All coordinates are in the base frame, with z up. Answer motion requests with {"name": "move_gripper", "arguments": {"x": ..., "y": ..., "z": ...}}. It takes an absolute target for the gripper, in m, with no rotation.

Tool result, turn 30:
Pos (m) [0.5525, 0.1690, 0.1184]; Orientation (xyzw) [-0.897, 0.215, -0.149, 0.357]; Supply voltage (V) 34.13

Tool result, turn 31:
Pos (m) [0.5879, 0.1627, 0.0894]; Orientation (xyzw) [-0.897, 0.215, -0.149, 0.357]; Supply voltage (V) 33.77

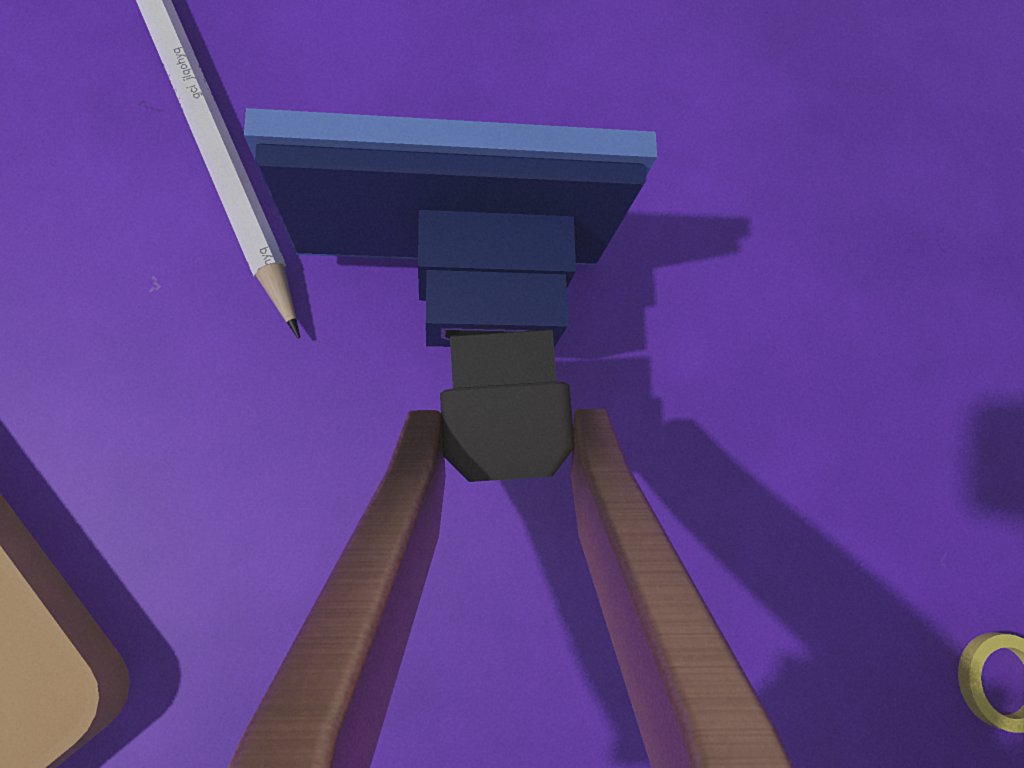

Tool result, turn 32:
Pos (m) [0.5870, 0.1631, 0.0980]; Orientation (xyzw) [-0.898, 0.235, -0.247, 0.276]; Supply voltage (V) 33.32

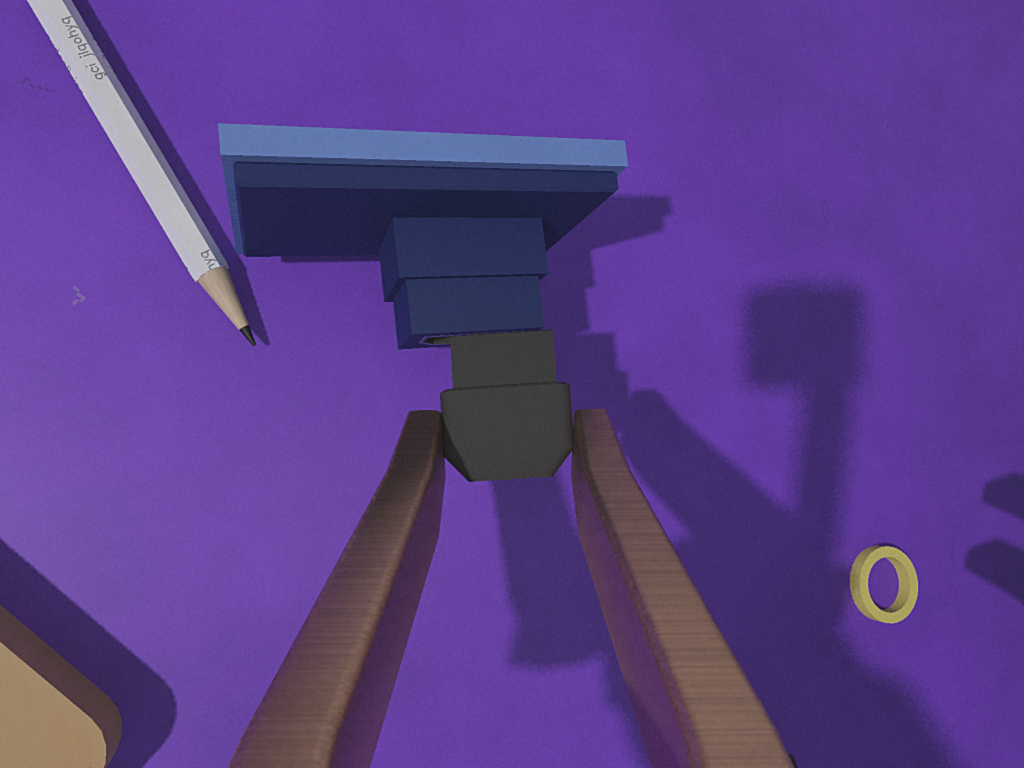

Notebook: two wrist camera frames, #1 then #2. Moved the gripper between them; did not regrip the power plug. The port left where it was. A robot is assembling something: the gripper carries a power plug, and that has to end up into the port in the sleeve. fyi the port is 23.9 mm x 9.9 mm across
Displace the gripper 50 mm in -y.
{"name": "move_gripper", "arguments": {"x": 0.5870, "y": 0.1131, "z": 0.0980}}
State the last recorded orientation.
[-0.898, 0.235, -0.247, 0.276]
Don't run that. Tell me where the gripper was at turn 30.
[0.5525, 0.1690, 0.1184]
